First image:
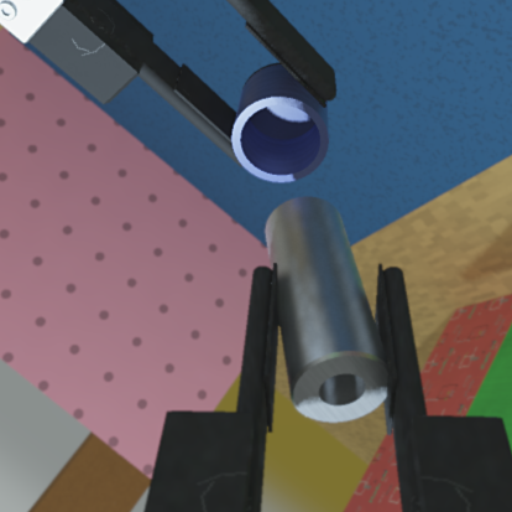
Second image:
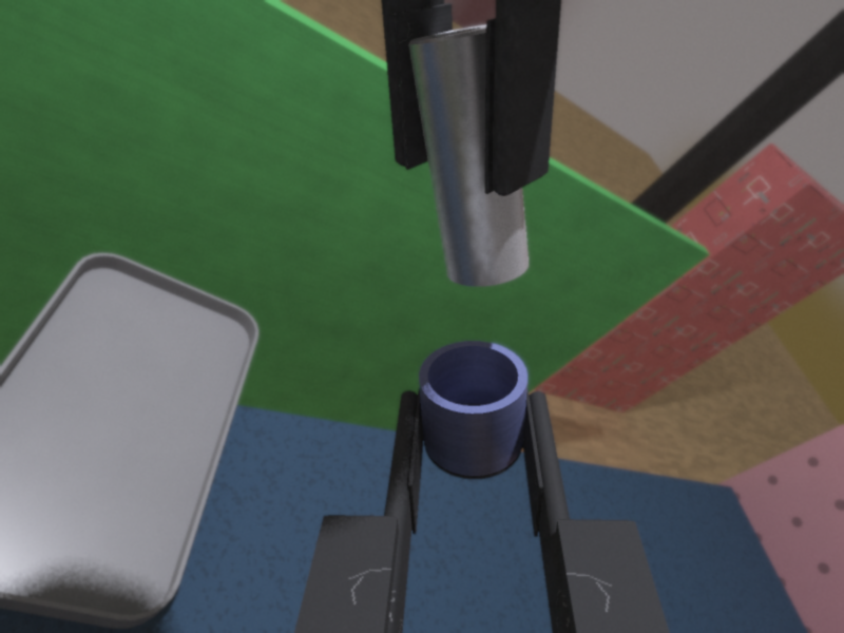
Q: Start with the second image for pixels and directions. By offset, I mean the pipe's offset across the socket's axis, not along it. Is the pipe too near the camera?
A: No
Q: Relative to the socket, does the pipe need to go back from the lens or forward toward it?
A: Forward toward the lens, 15.5 mm.
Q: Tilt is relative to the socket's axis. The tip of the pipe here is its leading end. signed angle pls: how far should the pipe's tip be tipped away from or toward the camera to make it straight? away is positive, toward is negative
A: +5°
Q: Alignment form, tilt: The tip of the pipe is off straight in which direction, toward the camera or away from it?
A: The tip is off straight by 5° toward the camera.
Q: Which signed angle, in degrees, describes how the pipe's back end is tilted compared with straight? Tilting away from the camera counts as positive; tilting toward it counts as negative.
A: +5°
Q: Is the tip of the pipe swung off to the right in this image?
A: Yes.
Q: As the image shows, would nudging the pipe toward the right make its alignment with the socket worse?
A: Yes
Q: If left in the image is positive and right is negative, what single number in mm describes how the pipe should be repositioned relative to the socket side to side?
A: +3.6 mm
